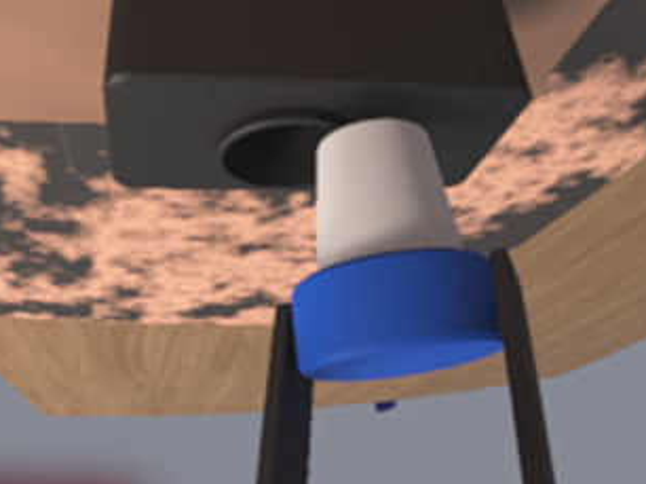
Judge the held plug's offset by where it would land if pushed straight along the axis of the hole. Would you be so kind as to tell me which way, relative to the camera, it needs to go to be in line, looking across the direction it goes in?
Away from the camera
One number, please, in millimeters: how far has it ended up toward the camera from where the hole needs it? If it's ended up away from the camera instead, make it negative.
+6.9 mm
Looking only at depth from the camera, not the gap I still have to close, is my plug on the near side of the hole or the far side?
It's on the near side.
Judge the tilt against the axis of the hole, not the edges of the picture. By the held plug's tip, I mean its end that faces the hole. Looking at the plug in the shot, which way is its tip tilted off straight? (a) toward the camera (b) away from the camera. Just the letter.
a
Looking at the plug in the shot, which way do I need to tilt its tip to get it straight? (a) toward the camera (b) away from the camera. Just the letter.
b
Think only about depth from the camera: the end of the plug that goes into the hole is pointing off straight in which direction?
Toward the camera
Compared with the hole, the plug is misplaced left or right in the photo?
Right
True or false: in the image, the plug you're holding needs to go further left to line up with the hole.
True
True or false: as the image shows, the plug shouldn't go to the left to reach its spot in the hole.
False
